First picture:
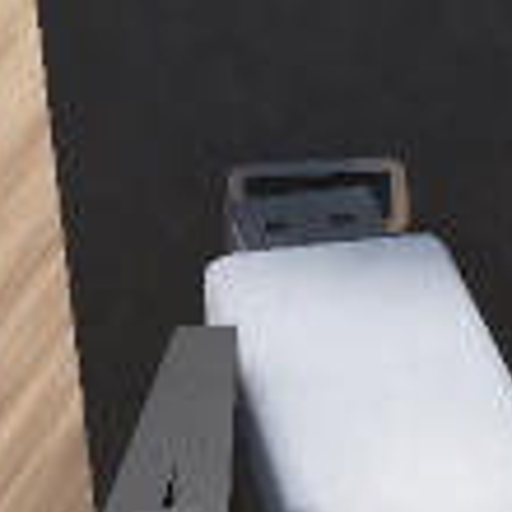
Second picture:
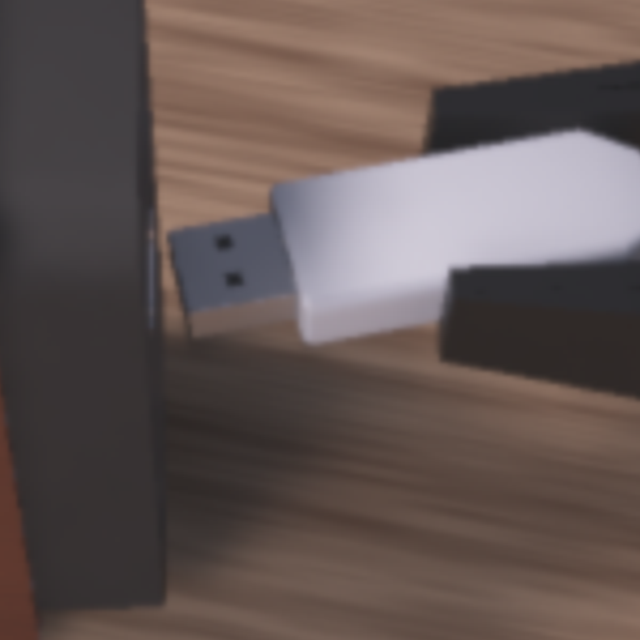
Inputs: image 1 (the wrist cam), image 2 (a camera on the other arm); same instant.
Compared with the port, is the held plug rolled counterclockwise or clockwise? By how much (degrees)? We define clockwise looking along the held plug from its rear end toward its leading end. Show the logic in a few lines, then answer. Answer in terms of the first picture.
Across its leading end, its midline runs from [224, 224] to [369, 208]
Matched to the port, that would run from [224, 226] to [369, 207]
So it's rolled about 2° clockwise
So: 2° clockwise
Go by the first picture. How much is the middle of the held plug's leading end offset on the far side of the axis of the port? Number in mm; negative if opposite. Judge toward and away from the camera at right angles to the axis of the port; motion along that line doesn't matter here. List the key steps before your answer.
The first picture: leading end at [297, 216], port at [318, 199]
The second picture: leading end at [177, 284], port at [151, 272]
Let g be the gap along the axis, d the offset away from the first picture's camera, and s the offset to the right in the first picture
s ≈ -1.7 mm
In the first picture it looks 1.4 mm out along the axis: 0.46 g + 0.89 d + 0.01 s = 1.4
In the second picture it looks 2.8 mm out along the axis: 1.0 g + 0.02 d + 0.02 s = 2.8
Solving: g = 2.8 mm, d = 0.1 mm
So: +0.1
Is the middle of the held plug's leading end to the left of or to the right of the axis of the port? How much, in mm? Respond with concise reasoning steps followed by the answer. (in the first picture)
Leading end at [297, 216], port at [318, 199]
Gap along the axis ≈ 2.8 mm
Pushed straight in, it lands at [297, 200]
Its miss has a component of 20.4 px left
Scale that way ≈ 12.1 px/mm
Offset = 20.4 / 12.1 = 1.7 mm
So: 1.7 mm left
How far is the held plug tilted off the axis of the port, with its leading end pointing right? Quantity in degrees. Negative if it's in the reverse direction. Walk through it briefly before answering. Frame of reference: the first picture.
Leading end at [297, 216]
30 mm back along its center line: [373, 400]
If it were straight, that would be at [294, 410]
The difference has a component of 78.7 px right
At about 13.99 px/mm, that's 78.7 / 13.99 = 5.6 mm
Its rear end leans asin(5.6 / 30) = 11° that way, so its leading end points left
So: -11
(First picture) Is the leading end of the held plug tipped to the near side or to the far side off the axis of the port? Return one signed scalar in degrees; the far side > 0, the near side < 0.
+1
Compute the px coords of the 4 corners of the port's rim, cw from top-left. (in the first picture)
[242, 177], [391, 170], [393, 221], [245, 228]
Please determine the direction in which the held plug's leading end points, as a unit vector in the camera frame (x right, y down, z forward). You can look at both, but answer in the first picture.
[-0.20, -0.47, 0.86]
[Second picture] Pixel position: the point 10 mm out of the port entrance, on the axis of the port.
[244, 269]
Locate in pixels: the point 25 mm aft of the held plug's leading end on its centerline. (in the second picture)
[403, 243]
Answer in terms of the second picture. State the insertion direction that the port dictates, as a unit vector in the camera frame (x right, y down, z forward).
[-1.00, 0.02, -0.02]
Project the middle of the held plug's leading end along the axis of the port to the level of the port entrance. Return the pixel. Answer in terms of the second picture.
[151, 284]
